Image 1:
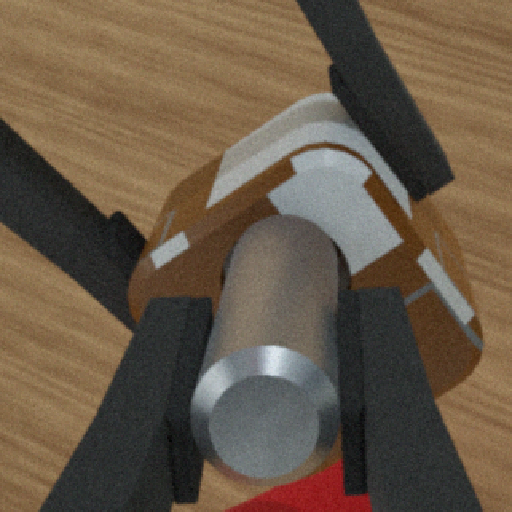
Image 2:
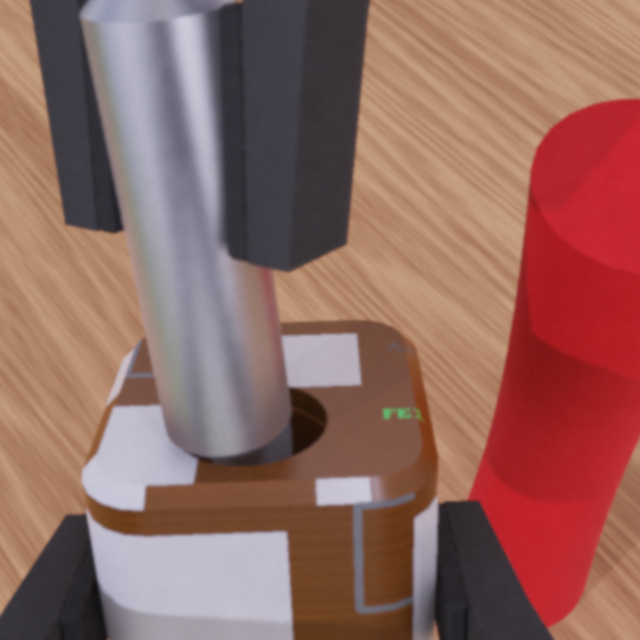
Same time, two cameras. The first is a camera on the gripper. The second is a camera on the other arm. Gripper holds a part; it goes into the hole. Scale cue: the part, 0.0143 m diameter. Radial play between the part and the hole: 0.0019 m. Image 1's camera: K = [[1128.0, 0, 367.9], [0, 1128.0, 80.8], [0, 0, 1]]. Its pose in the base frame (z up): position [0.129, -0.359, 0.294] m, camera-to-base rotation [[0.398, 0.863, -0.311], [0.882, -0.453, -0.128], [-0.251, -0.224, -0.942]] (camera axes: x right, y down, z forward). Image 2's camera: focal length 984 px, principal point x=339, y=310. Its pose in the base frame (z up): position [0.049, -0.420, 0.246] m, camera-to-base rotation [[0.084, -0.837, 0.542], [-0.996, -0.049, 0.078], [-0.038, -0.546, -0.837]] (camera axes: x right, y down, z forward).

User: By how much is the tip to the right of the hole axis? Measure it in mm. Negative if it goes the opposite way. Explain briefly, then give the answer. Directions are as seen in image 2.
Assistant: Tip at x=230, y=431, hole at x=250, y=421
Gap along the axis ≈ 0.6 mm
Pushed straight in, it lands at x=231, y=435
Its miss has a component of 19.8 px left
Scale that way ≈ 8.69 px/mm
Offset = 19.8 / 8.69 = 2.3 mm
Answer: -2.3
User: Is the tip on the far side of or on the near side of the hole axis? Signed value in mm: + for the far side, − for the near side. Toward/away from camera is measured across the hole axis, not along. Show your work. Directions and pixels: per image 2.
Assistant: Image 2: tip at x=230, y=431, hole at x=250, y=421
Image 1: tip at x=285, y=260, hole at x=286, y=282
Let g be the gap along the axis, d the offset away from image 2's camera, and s the offset to the right in image 2
s ≈ -2.3 mm
In image 2 it looks -0.9 mm out along the axis: 0.85 g + 0.53 d + 0.01 s = -0.9
In image 1 it looks -0.4 mm across the axis (right is positive): 0.74 d - 0.67 s = -0.4
Solving: g = 0.6 mm, d = -2.6 mm
Answer: -2.6
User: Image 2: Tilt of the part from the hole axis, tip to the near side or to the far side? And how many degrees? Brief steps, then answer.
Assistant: Tip at x=230, y=431
30 mm back along its center line: x=190, y=187
If it were straight, that would be at x=209, y=179
The difference has a component of 5.4 px to the near side
At about 3.1 px/mm, that's 5.4 / 3.1 = 1.7 mm
Its back end leans asin(1.7 / 30) = 3° that way, so its tip points to the far side
Answer: Far side, 3°
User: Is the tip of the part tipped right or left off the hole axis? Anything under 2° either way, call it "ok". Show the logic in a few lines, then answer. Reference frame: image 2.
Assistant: Tip at x=230, y=431
30 mm back along its center line: x=190, y=187
If it were straight, that would be at x=209, y=179
The difference has a component of 19.2 px left
At about 10.07 px/mm, that's 19.2 / 10.07 = 1.9 mm
Its back end leans asin(1.9 / 30) = 4° that way, so its tip points right
Answer: Right
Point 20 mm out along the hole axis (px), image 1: x=278, y=350
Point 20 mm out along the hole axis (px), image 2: x=238, y=264
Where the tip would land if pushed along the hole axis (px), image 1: x=285, y=259
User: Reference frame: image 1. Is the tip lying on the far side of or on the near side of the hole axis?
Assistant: Near side
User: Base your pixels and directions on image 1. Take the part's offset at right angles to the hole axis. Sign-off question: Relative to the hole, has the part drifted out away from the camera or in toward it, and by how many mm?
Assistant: In toward the camera, 3.5 mm
